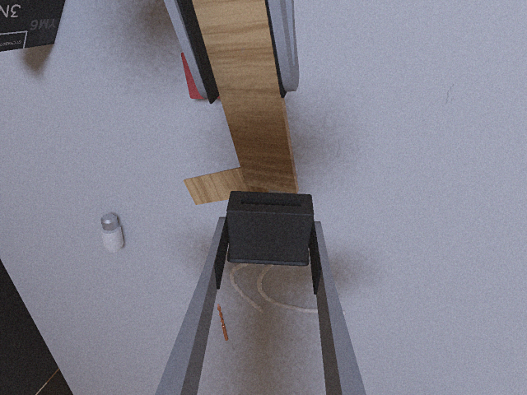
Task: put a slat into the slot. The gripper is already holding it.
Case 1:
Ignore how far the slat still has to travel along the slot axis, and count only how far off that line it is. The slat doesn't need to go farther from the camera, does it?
No, it doesn't.
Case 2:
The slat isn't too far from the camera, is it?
Yes, it is.
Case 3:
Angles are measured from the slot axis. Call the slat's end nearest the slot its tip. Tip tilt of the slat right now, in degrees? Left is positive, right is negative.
-12.3°
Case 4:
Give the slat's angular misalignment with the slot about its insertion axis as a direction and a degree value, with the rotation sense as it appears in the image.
clockwise 25.2 deg
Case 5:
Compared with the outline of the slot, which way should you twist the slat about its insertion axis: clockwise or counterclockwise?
Twist it counterclockwise.
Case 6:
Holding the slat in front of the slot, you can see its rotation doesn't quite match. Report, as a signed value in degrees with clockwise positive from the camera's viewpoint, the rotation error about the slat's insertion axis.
+25.2 degrees
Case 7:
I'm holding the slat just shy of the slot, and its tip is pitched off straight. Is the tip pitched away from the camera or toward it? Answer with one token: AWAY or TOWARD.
AWAY
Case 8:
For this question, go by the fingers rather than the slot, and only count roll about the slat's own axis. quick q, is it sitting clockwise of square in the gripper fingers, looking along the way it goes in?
yes
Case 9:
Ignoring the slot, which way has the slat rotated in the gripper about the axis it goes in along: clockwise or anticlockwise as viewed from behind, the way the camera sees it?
clockwise
